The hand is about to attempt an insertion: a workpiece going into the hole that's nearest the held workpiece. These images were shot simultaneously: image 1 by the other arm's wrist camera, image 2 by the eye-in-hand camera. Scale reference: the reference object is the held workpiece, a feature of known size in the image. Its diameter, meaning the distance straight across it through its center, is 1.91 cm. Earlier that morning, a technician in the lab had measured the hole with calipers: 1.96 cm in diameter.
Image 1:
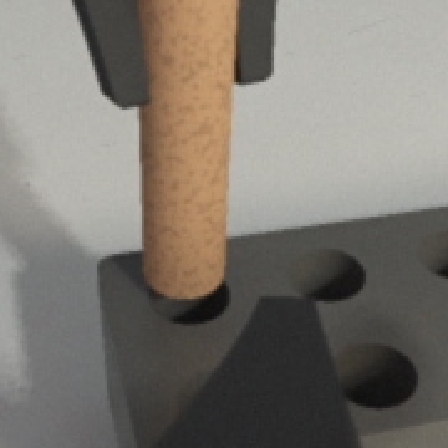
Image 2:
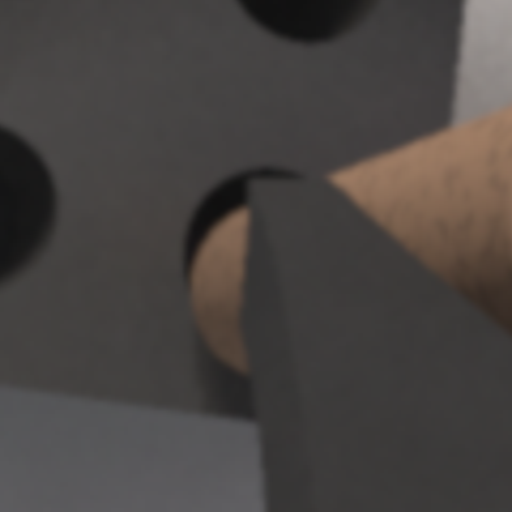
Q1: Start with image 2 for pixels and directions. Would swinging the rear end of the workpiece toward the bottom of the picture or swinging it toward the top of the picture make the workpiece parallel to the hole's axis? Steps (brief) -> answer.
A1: Tip at [274, 291]
50 mm back along its center line: [425, 265]
If it were straight, that would be at [425, 299]
The difference has a component of 34.8 px toward the top of the picture
At about 12.34 px/mm, that's 34.8 / 12.34 = 2.8 mm
Its rear end leans asin(2.8 / 50) = 3° that way, so its tip points toward the bottom of the picture
So: Down
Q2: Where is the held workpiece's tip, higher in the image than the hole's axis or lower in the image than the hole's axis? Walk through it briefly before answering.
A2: Tip at [274, 291], hole at [267, 254]
Gap along the axis ≈ 3.9 mm
Pushed straight in, it lands at [265, 291]
Its miss has a component of 36.5 px toward the bottom of the picture
Scale that way ≈ 8.96 px/mm
Offset = 36.5 / 8.96 = 4.1 mm
So: Lower
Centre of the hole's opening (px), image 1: [189, 295]
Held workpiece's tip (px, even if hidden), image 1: [183, 272]
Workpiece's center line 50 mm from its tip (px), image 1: [185, 96]
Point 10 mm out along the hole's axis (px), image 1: [188, 263]
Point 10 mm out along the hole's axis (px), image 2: [290, 253]
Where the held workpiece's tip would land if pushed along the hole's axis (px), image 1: [184, 284]
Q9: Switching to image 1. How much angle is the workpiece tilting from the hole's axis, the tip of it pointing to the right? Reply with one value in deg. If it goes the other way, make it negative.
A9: -1
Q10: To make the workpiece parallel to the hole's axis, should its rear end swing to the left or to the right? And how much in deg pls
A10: Left, 1°
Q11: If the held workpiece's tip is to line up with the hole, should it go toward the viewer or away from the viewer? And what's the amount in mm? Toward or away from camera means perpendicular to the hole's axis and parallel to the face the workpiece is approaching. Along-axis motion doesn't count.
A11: Toward, 3.9 mm
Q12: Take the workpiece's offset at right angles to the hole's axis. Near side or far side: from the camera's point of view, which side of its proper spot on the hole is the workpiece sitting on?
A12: Far side
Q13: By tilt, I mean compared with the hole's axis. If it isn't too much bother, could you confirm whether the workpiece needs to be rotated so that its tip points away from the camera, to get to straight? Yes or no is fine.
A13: No
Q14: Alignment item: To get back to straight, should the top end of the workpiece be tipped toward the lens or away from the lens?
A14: The top end should be tipped 3° away from the lens.
